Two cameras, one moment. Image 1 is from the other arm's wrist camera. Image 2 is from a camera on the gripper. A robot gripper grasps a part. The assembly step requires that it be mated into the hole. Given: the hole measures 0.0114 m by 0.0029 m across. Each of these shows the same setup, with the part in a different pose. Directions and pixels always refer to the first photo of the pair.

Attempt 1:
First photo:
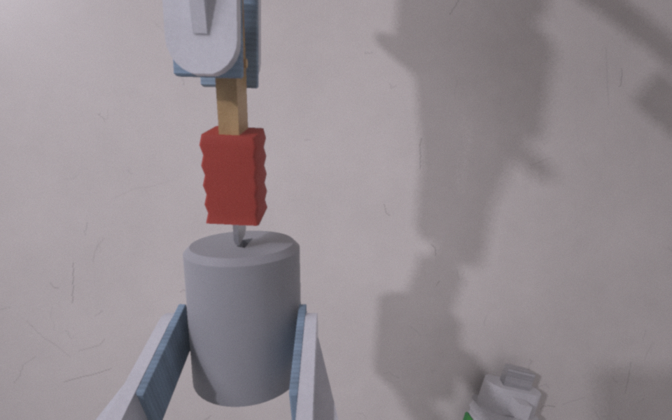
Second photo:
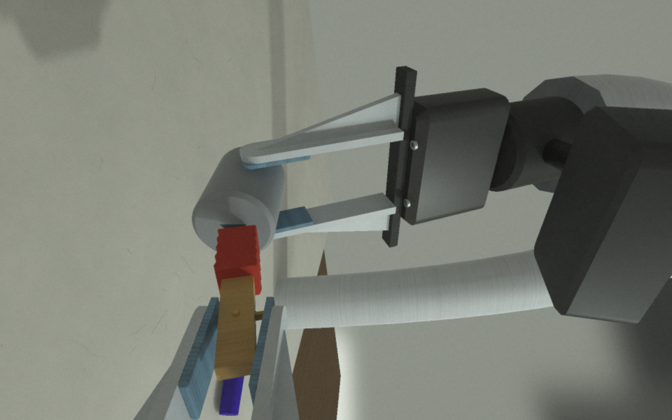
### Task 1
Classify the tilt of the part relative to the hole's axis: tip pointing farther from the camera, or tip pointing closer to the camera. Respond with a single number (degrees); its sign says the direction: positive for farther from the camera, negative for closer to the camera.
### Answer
12
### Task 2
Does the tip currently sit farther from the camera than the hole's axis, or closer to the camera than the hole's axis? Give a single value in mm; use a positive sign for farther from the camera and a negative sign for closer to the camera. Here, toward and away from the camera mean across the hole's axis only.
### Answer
-3
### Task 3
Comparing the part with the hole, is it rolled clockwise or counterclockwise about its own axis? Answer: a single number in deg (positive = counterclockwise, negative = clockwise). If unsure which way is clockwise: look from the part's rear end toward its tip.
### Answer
0
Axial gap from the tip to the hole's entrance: 2 mm

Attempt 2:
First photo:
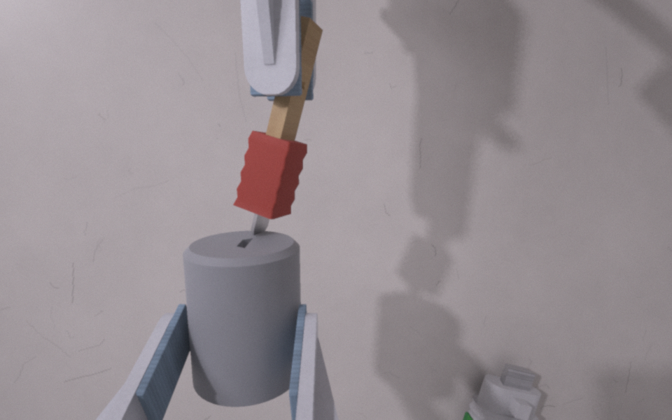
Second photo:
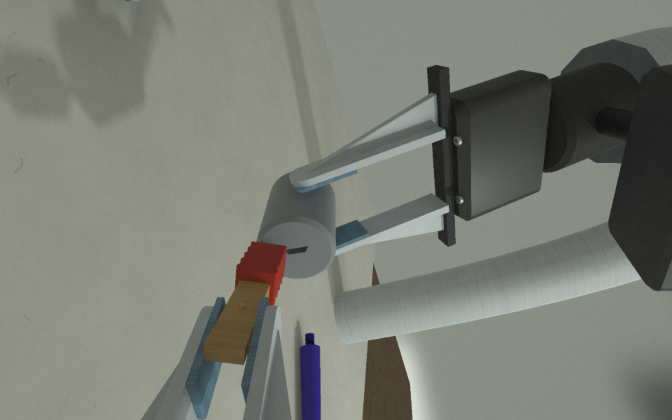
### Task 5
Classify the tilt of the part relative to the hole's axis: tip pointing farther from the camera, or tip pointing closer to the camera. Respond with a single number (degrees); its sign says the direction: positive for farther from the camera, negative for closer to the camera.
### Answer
6
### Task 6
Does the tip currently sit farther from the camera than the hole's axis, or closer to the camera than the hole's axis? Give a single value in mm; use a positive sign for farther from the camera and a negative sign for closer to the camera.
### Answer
10
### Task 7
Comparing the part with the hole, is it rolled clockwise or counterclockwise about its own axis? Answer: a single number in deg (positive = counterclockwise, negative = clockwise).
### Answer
-19
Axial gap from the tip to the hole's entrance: 1 mm

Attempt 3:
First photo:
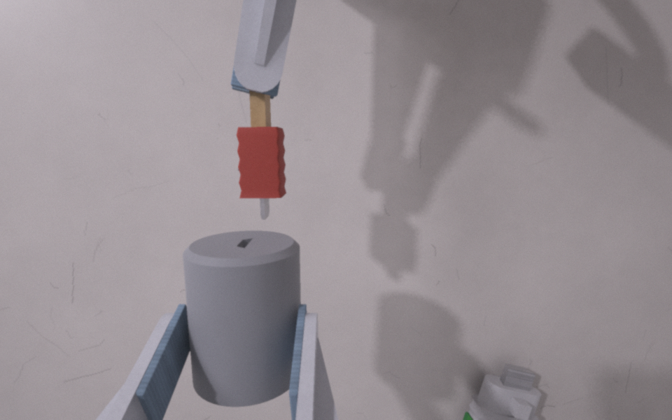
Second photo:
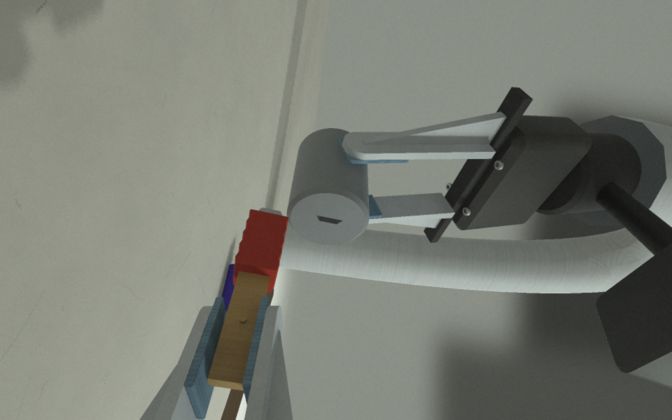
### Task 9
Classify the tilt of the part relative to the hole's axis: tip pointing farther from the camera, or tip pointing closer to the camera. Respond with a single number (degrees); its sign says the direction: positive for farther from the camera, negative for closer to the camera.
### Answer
-1
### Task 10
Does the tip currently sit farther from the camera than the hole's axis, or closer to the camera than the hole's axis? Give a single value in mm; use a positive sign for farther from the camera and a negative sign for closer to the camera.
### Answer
23
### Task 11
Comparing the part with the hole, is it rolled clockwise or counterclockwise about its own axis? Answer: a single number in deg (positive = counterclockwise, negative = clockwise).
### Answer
0
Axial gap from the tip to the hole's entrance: 3 mm

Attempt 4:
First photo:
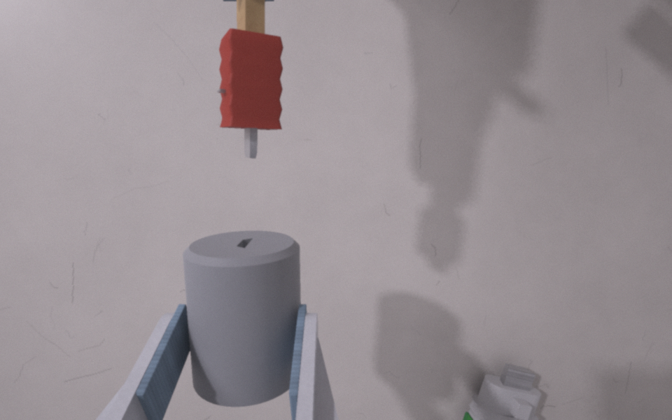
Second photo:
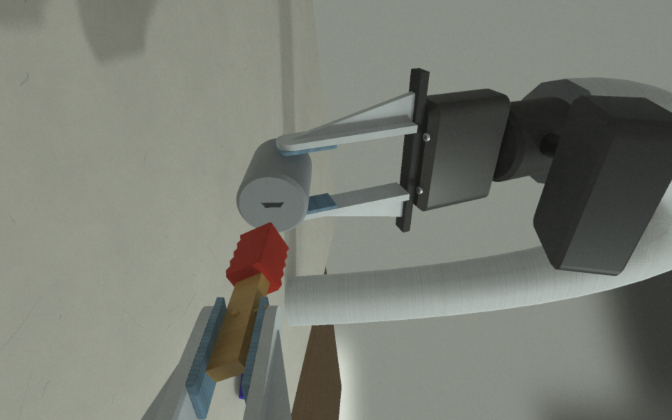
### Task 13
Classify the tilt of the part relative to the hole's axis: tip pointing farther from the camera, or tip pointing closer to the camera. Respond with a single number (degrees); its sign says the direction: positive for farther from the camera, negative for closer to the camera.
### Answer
0
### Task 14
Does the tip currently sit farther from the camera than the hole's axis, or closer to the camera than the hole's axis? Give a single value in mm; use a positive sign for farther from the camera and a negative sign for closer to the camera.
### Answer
-3
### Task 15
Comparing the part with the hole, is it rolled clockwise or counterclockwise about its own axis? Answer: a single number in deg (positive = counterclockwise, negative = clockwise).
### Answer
26
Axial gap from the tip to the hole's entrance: 26 mm
